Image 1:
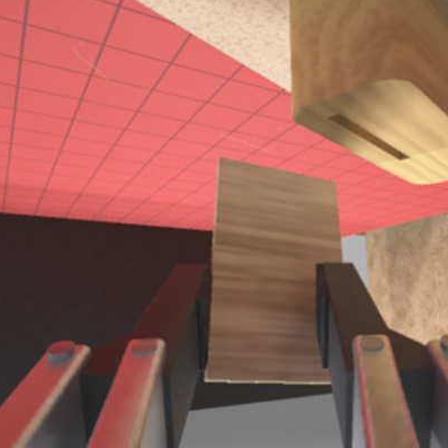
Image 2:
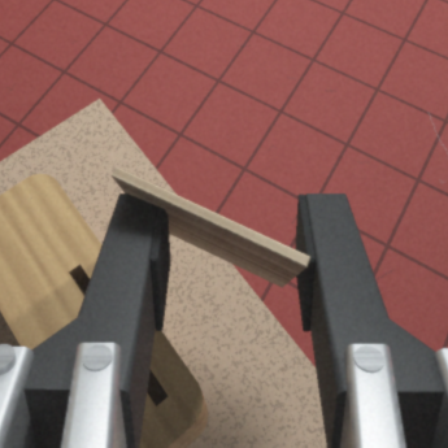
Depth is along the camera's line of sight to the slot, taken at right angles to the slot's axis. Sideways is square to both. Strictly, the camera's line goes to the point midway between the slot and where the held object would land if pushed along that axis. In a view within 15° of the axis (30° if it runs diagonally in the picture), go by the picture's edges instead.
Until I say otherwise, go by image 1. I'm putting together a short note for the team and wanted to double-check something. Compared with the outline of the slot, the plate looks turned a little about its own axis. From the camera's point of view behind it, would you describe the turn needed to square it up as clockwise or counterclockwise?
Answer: Clockwise
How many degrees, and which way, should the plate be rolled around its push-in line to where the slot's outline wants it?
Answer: 26.8° clockwise.
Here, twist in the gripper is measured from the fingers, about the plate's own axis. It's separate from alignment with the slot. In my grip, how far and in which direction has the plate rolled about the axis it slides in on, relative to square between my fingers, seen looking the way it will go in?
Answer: 24.5° clockwise
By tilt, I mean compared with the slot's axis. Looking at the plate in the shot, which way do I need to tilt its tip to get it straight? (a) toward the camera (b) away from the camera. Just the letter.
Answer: a
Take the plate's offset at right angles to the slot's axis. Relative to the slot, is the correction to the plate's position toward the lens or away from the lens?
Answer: Toward the lens
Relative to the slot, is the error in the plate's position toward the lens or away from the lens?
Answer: Away from the lens
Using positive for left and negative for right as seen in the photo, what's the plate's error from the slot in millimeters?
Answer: +29 mm
